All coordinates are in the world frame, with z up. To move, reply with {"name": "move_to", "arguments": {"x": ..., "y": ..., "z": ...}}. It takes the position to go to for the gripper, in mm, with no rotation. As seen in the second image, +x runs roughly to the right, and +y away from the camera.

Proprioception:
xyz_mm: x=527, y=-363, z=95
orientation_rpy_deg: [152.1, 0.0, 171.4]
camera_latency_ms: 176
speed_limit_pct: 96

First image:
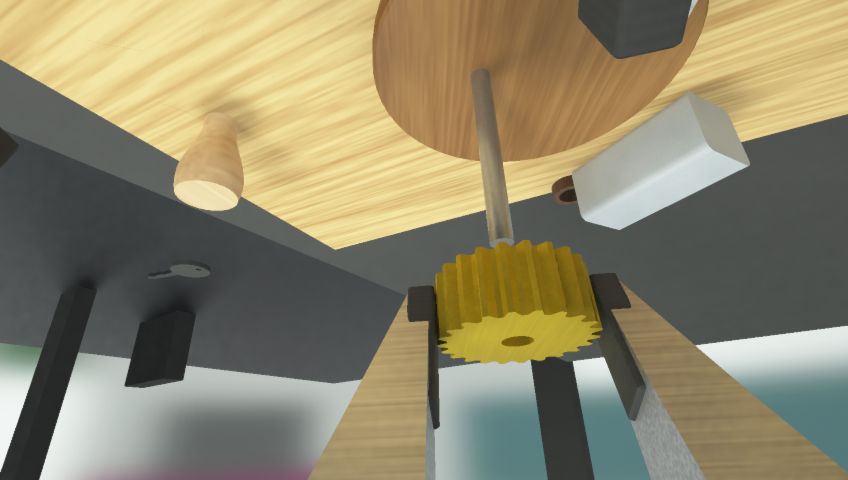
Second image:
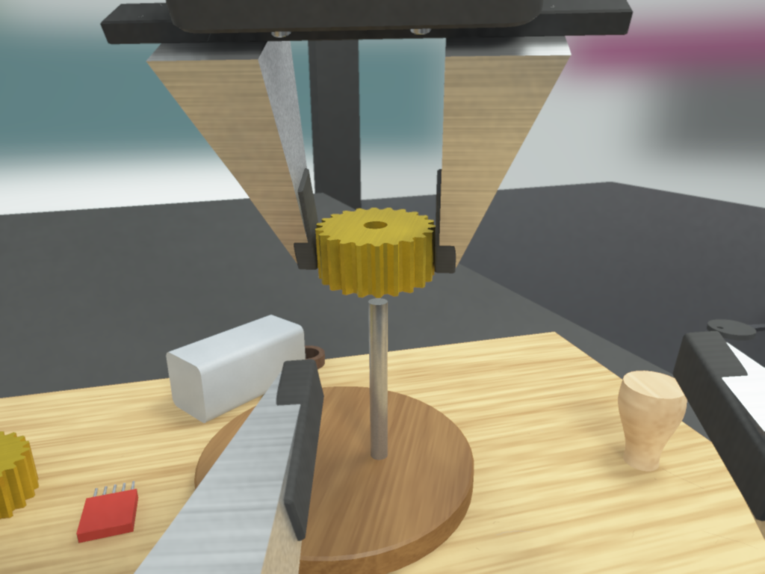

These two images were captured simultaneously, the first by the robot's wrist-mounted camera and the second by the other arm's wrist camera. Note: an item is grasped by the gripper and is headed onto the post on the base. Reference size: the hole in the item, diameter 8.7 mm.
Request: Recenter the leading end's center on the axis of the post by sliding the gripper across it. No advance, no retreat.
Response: {"name": "move_to", "arguments": {"x": 527, "y": -363, "z": 95}}
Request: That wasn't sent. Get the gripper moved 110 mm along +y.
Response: {"name": "move_to", "arguments": {"x": 527, "y": -253, "z": 95}}
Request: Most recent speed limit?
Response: 96%
